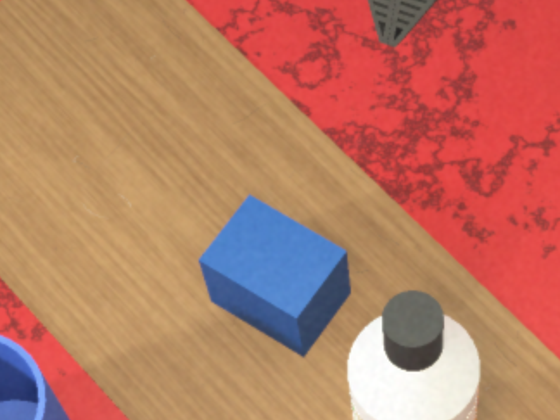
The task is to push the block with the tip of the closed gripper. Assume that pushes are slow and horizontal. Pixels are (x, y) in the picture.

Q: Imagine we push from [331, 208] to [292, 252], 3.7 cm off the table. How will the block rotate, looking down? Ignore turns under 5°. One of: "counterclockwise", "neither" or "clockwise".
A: neither
